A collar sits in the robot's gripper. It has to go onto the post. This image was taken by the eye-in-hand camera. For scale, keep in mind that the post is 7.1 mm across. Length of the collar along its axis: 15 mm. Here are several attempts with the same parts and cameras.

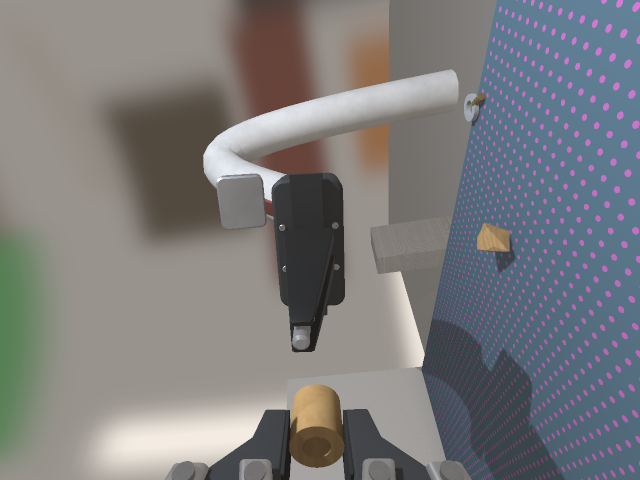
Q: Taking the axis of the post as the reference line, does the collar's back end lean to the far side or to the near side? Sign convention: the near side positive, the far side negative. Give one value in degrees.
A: -1
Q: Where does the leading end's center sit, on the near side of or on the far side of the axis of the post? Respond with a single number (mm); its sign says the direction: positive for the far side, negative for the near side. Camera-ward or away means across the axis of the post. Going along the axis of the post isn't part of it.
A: -1
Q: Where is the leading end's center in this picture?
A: (316, 402)
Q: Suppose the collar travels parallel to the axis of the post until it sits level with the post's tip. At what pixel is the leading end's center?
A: (316, 343)
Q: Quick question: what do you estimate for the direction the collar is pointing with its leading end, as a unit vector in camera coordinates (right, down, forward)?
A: [0.00, -0.30, 0.95]

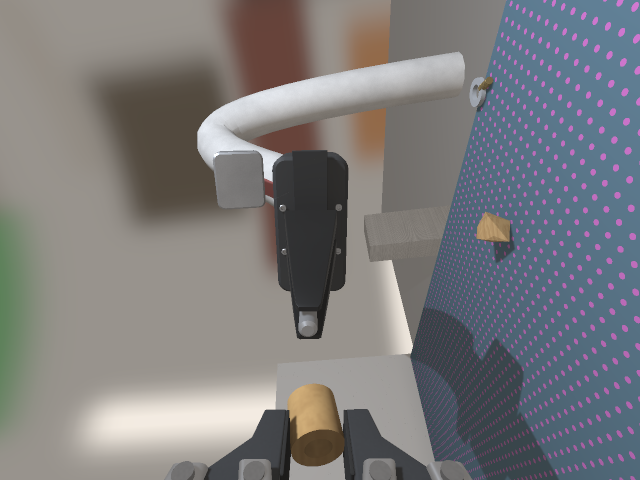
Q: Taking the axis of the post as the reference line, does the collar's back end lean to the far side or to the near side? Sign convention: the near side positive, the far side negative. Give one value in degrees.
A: -3
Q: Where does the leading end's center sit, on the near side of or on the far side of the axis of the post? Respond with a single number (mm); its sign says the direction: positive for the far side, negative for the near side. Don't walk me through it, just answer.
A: 9
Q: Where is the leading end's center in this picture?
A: (310, 400)
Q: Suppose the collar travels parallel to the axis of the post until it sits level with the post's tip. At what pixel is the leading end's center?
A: (311, 350)
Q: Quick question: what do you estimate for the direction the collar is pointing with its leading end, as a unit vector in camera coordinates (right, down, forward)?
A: [-0.14, -0.38, 0.91]

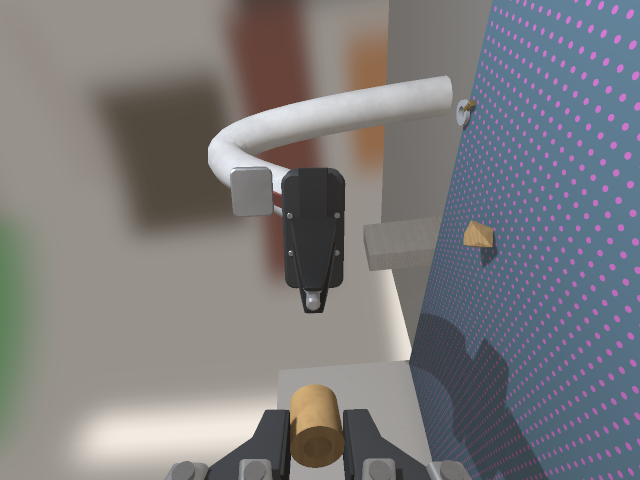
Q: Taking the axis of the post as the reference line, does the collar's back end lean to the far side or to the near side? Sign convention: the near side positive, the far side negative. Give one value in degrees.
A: 0
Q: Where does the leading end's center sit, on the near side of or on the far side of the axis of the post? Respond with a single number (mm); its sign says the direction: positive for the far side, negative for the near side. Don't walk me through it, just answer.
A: 0
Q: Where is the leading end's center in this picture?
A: (313, 402)
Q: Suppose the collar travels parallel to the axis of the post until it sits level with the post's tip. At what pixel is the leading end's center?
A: (313, 305)
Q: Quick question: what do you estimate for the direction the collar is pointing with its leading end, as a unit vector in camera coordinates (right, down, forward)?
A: [-0.07, -0.30, 0.95]

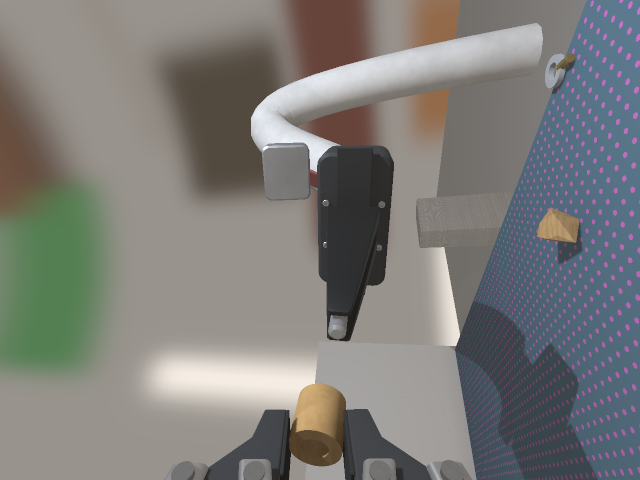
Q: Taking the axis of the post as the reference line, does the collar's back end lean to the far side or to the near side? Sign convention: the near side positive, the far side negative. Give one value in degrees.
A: -1
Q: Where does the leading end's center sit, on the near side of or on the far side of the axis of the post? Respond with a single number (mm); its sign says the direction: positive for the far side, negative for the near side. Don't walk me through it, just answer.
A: 1
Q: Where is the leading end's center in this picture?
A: (322, 400)
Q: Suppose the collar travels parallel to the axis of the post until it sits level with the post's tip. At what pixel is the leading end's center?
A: (332, 335)
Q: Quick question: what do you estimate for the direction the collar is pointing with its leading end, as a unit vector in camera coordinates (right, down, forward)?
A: [0.17, -0.40, 0.90]

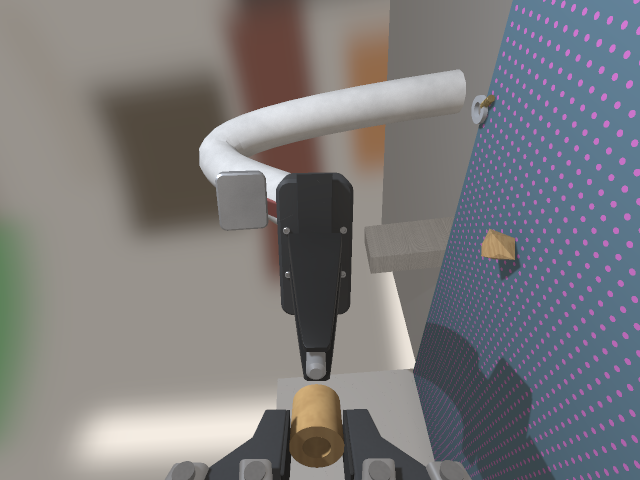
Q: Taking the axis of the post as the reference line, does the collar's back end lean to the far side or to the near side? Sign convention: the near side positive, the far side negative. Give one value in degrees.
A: 0
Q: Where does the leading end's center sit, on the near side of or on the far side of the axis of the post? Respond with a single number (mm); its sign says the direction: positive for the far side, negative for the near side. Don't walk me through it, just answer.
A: 0
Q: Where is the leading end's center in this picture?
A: (316, 402)
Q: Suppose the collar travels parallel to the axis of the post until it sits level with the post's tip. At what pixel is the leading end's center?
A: (316, 373)
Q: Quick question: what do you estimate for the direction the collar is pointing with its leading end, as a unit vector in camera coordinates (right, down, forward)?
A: [0.00, -0.30, 0.95]
